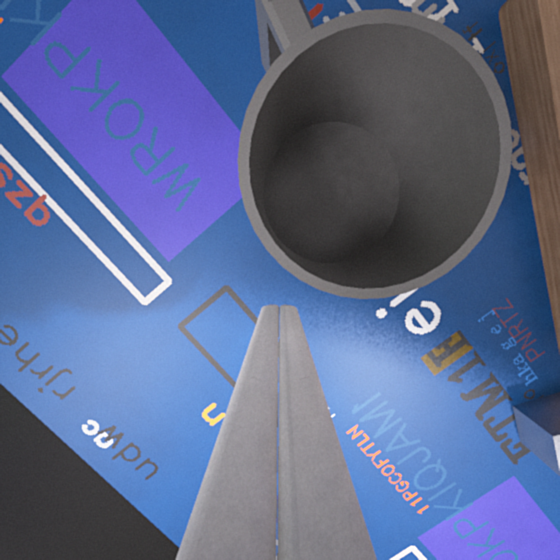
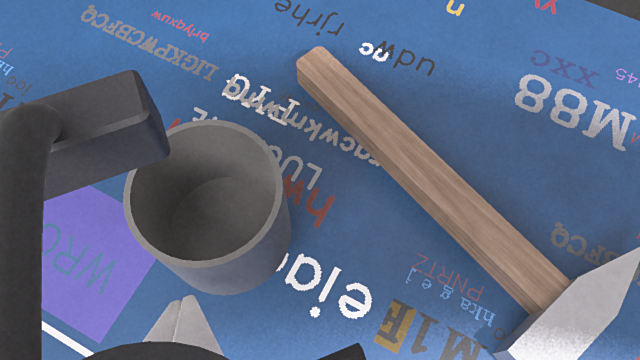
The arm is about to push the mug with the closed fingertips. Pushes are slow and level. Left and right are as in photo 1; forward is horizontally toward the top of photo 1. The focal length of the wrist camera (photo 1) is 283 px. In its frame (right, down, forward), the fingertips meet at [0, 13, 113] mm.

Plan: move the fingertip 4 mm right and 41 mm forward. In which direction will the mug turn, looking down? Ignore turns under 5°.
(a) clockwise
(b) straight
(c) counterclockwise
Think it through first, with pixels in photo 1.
The push goes from [279, 313] to [289, 208].
In photo 1, it goes mostly up.
The center of mass is at [336, 176]. Projected to the push's height, it's at [352, 161].
The push's line passes left of the center of mass.
Pushing up, left of the center of mass, turns it clockwise.
Answer: a
